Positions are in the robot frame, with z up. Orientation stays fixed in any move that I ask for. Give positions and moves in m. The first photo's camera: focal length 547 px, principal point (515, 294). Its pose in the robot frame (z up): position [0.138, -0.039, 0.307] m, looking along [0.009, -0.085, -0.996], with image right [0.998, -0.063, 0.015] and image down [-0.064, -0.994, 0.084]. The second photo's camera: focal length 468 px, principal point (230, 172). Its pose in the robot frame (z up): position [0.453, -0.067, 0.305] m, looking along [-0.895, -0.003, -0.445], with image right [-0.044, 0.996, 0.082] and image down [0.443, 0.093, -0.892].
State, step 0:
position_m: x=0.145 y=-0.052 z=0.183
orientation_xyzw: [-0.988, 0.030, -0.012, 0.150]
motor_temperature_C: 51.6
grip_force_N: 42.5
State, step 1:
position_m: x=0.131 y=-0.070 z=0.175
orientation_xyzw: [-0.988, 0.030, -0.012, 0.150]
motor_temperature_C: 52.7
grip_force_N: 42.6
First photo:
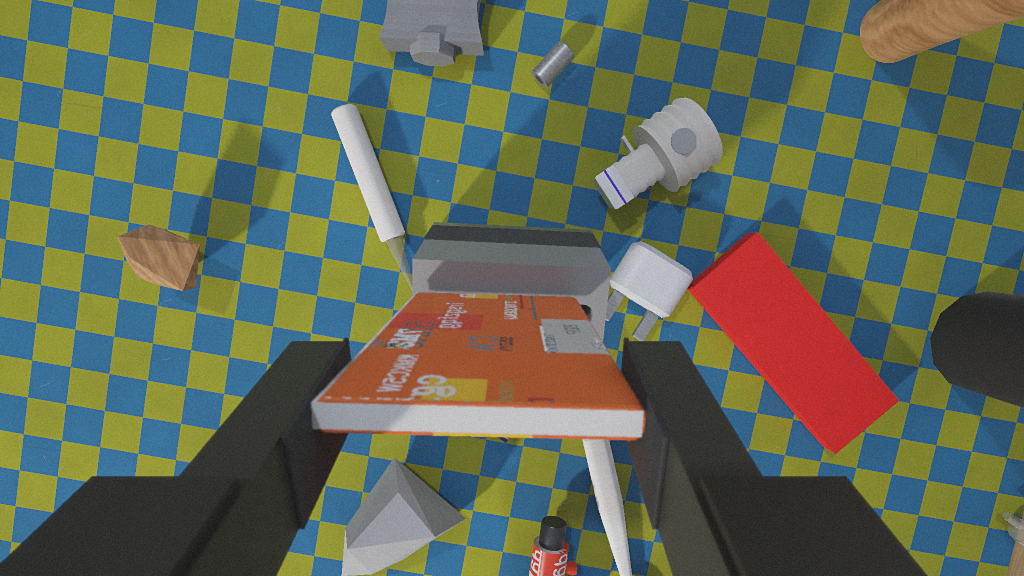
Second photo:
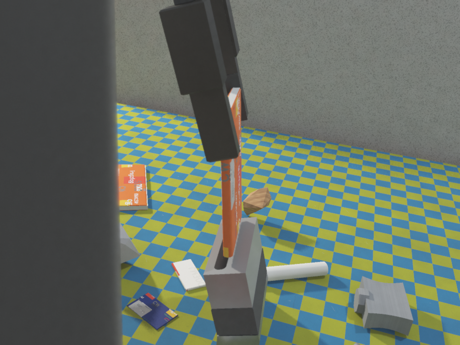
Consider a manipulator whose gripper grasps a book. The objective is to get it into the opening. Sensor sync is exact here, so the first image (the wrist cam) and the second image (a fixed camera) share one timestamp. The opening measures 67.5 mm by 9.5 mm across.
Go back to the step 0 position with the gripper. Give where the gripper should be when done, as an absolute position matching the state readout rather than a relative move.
x=0.145 y=-0.052 z=0.183
